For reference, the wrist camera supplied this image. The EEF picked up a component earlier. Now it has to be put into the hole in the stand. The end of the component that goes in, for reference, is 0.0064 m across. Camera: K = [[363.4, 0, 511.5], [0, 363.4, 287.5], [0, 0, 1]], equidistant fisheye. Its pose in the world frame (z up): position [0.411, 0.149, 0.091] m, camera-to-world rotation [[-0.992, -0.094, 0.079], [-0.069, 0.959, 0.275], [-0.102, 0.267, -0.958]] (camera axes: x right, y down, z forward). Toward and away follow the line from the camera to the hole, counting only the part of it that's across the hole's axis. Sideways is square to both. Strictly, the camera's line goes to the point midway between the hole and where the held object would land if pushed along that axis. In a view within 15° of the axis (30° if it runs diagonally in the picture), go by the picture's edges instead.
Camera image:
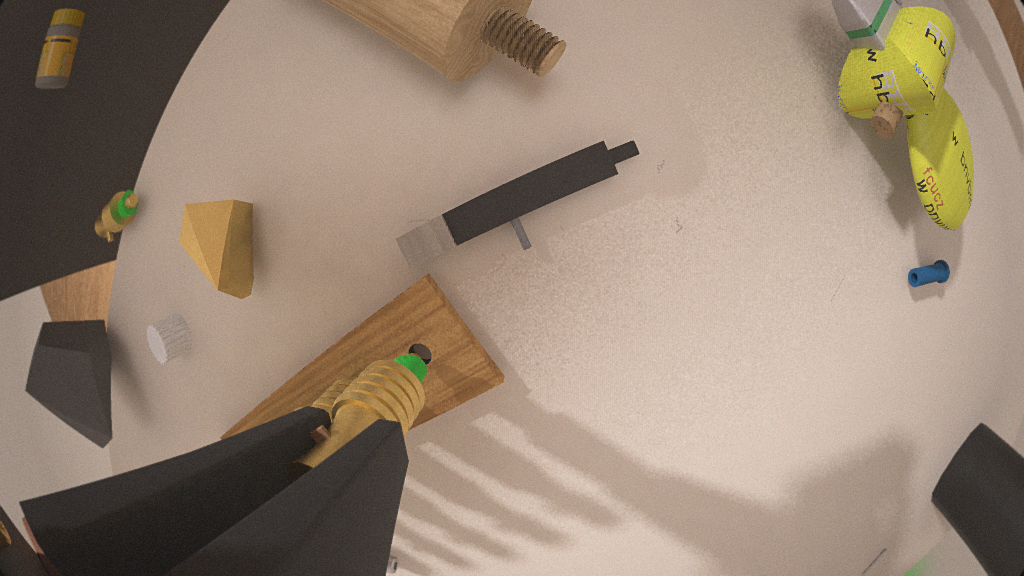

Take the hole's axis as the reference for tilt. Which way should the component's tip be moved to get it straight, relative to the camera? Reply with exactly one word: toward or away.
away

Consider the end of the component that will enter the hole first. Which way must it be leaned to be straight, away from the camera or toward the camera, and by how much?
Away from the camera, 2.7°

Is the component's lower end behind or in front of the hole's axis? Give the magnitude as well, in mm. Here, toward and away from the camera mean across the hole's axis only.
0.0 mm

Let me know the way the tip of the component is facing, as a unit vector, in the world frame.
[-0.04, -0.03, -1.00]

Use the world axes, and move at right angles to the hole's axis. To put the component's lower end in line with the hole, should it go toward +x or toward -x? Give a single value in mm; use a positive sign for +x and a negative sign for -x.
0.0

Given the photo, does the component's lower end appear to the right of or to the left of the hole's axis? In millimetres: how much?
0.0 mm

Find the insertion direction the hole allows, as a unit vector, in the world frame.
[0.00, 0.00, -1.00]

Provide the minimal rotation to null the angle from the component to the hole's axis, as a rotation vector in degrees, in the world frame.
[2, -2, 0]

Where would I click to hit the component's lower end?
(414, 361)

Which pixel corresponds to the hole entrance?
(419, 354)

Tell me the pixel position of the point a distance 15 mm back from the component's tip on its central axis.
(391, 391)

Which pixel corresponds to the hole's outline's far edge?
(413, 362)

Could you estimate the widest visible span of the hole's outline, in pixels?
25

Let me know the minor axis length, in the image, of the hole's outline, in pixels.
20

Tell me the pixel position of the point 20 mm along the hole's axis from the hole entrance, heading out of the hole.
(392, 391)

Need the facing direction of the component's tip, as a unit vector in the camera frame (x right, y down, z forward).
[0.14, -0.30, 0.95]

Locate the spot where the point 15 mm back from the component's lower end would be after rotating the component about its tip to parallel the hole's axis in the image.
(393, 390)

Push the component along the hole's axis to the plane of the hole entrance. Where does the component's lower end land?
(420, 354)
